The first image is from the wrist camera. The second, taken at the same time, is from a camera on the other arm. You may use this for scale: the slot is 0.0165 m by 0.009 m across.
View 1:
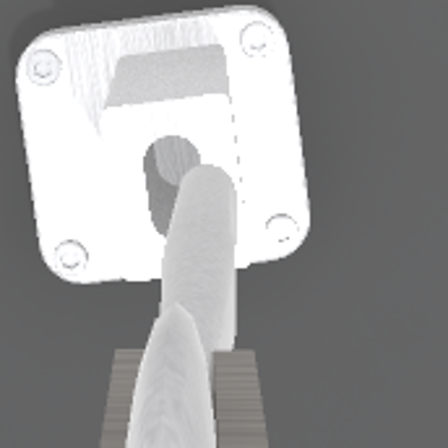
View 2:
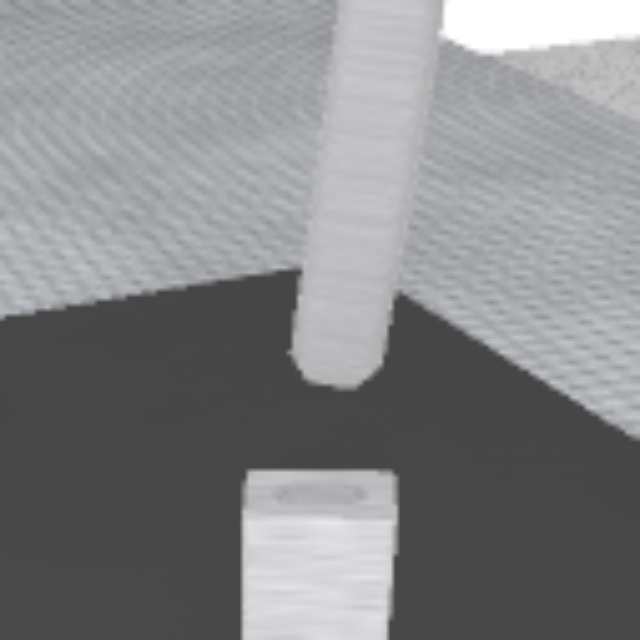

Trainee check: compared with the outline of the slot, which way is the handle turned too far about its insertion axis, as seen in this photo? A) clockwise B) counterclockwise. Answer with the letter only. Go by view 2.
A

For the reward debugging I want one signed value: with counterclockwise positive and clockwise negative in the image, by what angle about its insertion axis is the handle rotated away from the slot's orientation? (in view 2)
-8°

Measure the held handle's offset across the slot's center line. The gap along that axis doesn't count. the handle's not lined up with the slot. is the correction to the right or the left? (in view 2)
to the left

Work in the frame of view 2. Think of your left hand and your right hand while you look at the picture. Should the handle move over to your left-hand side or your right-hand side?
It should move over to the left-hand side.

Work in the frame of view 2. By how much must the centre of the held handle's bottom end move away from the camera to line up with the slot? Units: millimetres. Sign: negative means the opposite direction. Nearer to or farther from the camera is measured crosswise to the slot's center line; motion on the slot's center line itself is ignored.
5

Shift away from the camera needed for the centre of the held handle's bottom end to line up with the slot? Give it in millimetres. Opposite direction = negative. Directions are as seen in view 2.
5

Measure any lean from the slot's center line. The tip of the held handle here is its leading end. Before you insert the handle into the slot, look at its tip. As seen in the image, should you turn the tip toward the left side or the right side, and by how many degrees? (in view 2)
The right side, 6 degrees
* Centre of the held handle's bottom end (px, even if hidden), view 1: x=208, y=216
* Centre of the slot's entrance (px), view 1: x=175, y=188
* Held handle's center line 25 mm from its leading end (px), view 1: x=204, y=247
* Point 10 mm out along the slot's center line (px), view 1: x=174, y=204
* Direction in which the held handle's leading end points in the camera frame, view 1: [0.03, -0.01, 1.00]
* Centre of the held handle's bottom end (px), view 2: x=332, y=380
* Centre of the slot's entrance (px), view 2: x=319, y=494
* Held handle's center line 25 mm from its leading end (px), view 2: x=356, y=228
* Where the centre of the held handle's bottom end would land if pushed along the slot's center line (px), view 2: x=326, y=506
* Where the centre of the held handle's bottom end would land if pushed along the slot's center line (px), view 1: x=207, y=176

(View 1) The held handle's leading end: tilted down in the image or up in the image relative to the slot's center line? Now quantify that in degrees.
6 degrees down

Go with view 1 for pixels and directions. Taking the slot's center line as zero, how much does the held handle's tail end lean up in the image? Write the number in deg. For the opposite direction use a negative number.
6

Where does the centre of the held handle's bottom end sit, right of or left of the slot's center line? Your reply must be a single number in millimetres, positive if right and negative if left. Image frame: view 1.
5

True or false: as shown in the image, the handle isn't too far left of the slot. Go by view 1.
True

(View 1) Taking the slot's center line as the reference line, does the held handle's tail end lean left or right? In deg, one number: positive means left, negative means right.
1
